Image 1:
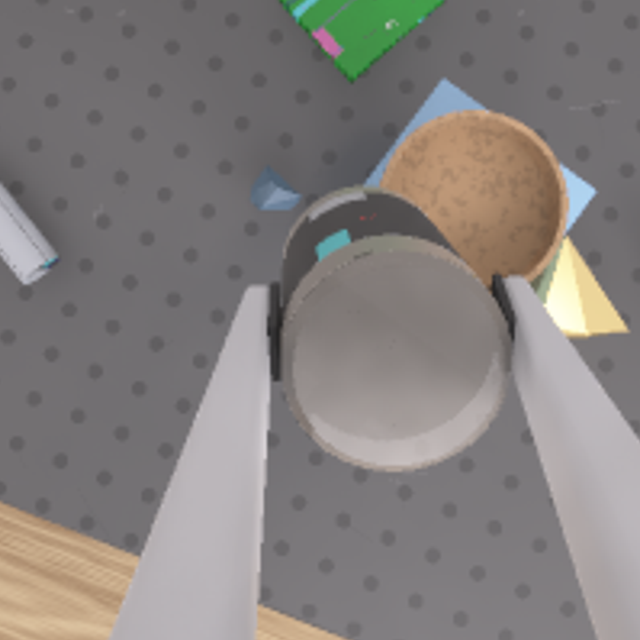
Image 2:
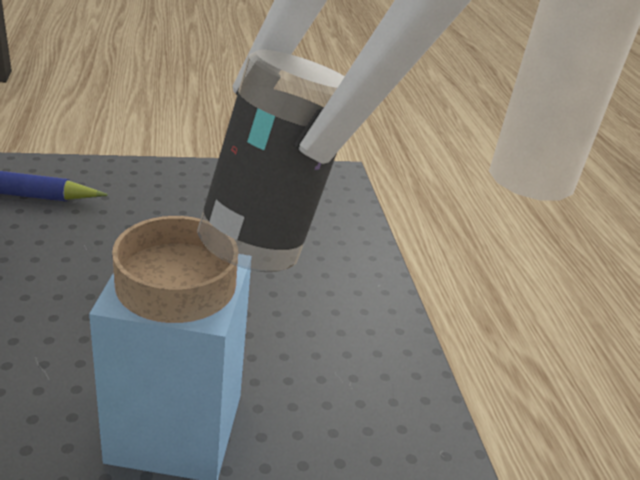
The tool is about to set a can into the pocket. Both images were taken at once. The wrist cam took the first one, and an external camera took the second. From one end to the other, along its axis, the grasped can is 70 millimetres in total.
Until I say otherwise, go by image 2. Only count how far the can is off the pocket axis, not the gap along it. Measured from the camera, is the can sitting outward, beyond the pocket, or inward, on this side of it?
Inward
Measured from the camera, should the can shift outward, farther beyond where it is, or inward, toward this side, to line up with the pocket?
Outward
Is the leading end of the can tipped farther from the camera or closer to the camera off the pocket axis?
closer
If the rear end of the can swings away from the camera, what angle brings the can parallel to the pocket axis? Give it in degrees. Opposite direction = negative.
-9.2
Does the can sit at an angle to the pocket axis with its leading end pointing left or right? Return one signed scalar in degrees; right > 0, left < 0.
-13.1
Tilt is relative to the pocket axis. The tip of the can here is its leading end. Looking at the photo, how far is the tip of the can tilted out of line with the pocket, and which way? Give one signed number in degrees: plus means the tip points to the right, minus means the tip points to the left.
-13.1°
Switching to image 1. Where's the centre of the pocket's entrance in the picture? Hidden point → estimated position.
[473, 204]
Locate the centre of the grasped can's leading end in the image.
[362, 264]
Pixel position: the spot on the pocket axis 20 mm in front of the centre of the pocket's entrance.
[487, 196]
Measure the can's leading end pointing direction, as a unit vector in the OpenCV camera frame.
[-0.04, -0.23, 0.97]
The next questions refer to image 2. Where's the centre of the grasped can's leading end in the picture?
[247, 247]
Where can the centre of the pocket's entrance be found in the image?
[176, 250]
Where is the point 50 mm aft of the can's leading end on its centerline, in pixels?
[287, 124]
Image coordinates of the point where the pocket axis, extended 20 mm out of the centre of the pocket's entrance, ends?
[176, 209]
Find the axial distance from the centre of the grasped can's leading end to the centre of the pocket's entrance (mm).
18.0 mm
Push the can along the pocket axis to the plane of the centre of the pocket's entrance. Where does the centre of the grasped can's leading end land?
[244, 284]
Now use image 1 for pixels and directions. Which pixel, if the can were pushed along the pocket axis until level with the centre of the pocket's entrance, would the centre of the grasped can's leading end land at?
[359, 265]
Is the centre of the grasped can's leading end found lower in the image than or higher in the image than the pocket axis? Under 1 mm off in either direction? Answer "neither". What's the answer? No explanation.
lower
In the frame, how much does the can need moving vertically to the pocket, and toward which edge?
16.3 mm, toward the top edge
